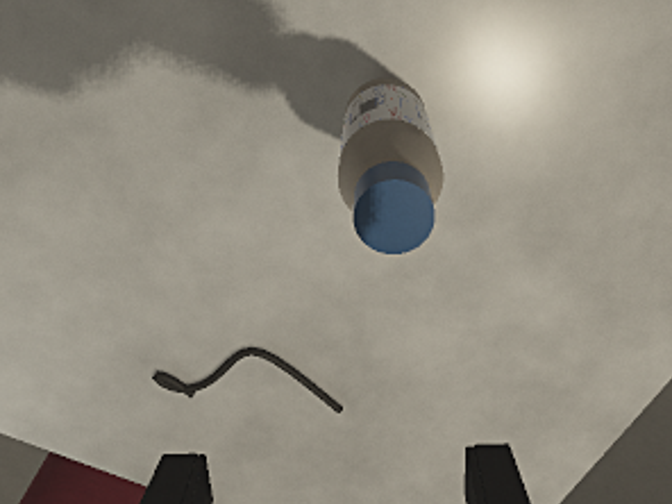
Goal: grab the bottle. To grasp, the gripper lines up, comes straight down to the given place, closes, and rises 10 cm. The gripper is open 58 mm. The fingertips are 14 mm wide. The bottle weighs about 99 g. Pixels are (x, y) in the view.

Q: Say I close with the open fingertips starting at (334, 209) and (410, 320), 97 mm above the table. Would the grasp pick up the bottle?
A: No.
